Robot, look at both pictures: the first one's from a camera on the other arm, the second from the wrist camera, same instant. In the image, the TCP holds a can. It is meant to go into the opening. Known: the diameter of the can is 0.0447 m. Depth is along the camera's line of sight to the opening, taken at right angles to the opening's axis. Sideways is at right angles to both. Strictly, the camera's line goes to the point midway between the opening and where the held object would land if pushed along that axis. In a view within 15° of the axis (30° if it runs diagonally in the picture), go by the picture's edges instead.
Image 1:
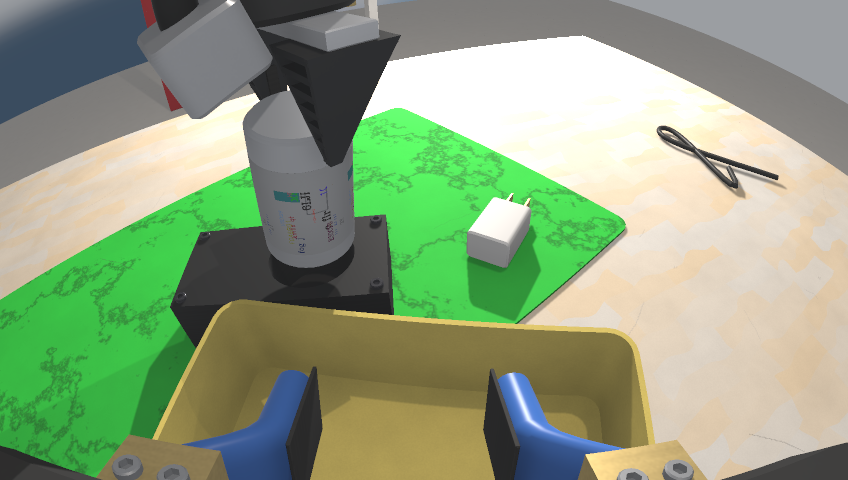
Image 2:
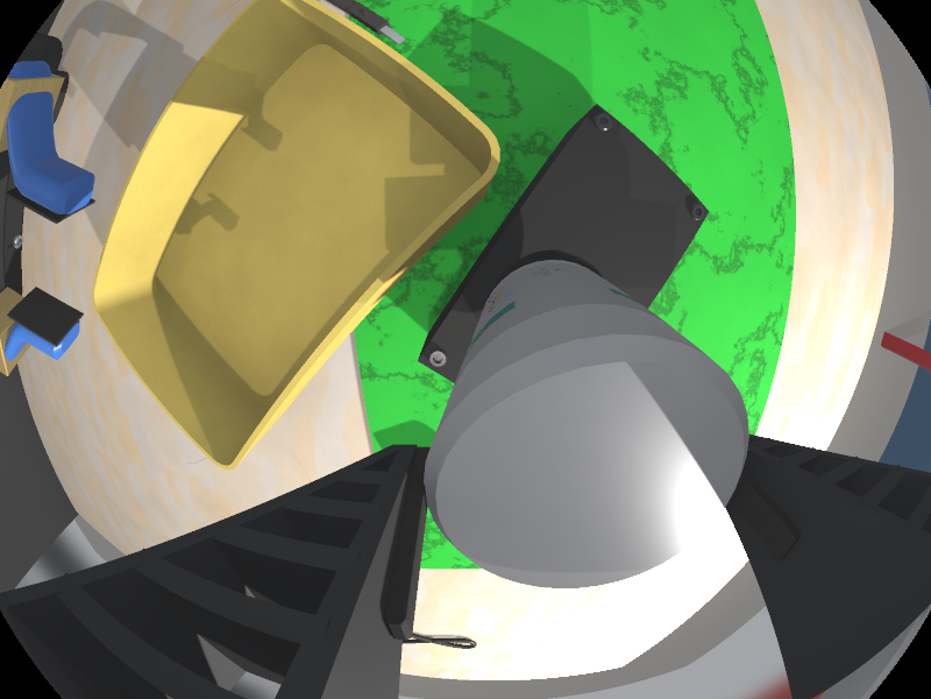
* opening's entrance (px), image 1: (310, 255)
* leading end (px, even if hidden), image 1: (310, 236)
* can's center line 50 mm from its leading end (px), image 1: (300, 153)
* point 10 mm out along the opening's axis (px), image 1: (307, 241)
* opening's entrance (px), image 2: (552, 316)
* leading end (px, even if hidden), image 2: (552, 331)
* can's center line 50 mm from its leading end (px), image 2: (578, 422)
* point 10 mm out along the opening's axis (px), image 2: (560, 323)
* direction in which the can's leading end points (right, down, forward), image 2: [0.15, -0.36, 0.92]
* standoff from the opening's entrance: 14.9 mm
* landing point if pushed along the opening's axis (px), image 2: (541, 319)
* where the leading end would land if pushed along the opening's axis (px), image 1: (316, 258)
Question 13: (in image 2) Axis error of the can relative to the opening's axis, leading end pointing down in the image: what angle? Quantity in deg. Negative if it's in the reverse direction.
-2
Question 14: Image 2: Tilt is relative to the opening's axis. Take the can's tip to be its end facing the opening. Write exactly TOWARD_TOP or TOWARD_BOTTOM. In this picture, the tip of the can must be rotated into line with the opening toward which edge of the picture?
TOWARD_BOTTOM
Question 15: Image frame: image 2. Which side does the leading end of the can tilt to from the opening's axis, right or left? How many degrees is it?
right, 8 degrees
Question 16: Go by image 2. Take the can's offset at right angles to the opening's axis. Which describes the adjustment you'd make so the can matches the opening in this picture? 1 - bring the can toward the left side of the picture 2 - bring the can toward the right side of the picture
2
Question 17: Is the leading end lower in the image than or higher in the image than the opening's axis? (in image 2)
lower
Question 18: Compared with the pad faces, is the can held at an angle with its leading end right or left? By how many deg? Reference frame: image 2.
right, 8 degrees
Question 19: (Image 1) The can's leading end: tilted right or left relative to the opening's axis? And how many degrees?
left, 5 degrees
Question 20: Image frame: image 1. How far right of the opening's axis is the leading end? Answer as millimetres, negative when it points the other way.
2.3
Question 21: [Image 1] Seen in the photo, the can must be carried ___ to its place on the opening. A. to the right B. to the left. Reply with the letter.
B
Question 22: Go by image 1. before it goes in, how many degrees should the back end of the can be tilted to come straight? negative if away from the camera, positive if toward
-7°
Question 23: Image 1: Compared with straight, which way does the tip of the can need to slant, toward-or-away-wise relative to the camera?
Toward the camera
